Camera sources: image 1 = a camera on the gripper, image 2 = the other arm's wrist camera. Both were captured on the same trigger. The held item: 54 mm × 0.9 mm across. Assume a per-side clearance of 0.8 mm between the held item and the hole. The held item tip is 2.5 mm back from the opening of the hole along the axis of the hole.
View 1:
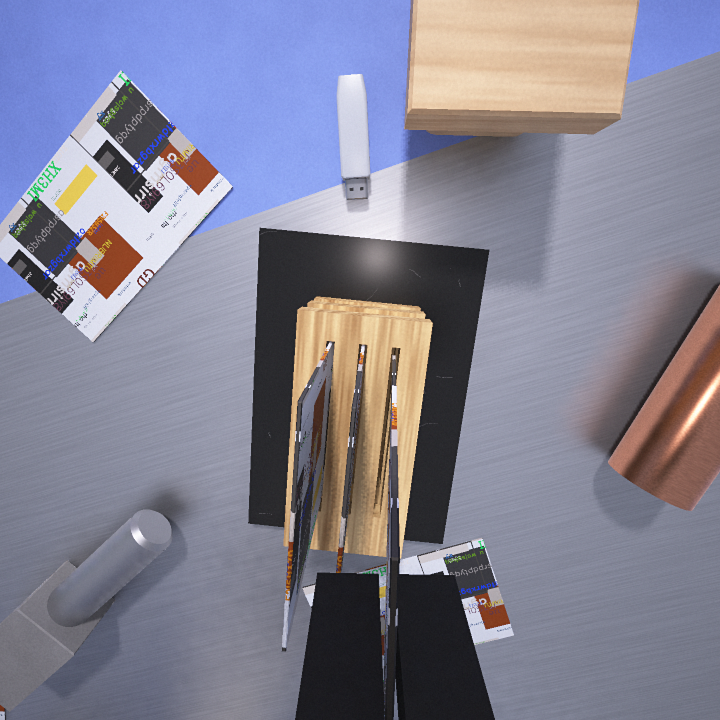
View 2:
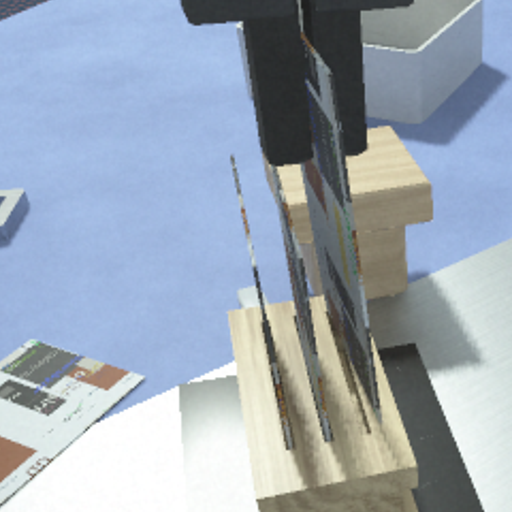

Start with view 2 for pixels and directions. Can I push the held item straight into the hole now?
No. Swing the held item's tail end 2° right, pivoting on its leading end. Roll it 5° clockwise, as seen from its tail end. Move the held item 1.7 mm left and 0.6 mm farther from the camera. Then push it straight in.

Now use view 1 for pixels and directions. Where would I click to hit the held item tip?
(391, 443)

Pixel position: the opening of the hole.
(385, 436)

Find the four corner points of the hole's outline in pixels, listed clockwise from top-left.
(391, 347), (400, 348), (380, 517), (372, 517)

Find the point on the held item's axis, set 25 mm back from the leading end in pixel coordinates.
(390, 486)

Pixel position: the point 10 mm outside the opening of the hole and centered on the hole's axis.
(386, 451)

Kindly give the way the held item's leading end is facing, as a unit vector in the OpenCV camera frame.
[0.07, -0.23, 0.97]

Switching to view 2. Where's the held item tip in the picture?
(352, 360)

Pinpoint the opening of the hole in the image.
(346, 367)

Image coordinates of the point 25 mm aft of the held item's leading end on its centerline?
(339, 284)

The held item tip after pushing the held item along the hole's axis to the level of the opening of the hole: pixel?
(352, 367)

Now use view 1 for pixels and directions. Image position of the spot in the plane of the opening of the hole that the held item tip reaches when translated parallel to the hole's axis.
(390, 439)
